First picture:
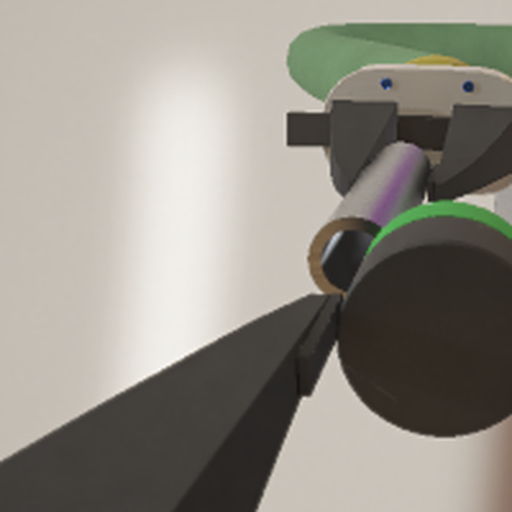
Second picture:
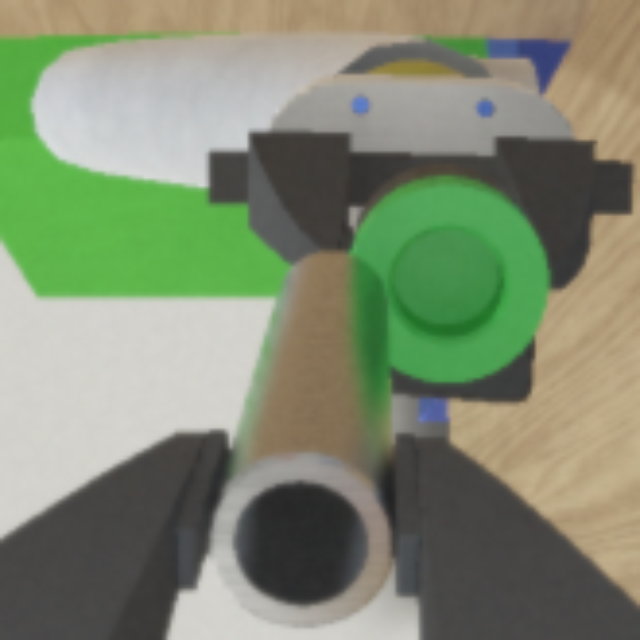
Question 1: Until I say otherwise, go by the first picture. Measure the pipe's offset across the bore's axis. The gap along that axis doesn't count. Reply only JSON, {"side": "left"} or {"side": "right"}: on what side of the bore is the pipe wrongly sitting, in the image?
{"side": "left"}
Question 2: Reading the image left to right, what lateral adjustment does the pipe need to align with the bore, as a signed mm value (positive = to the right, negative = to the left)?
+19.8 mm
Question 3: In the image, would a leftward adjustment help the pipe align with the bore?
No
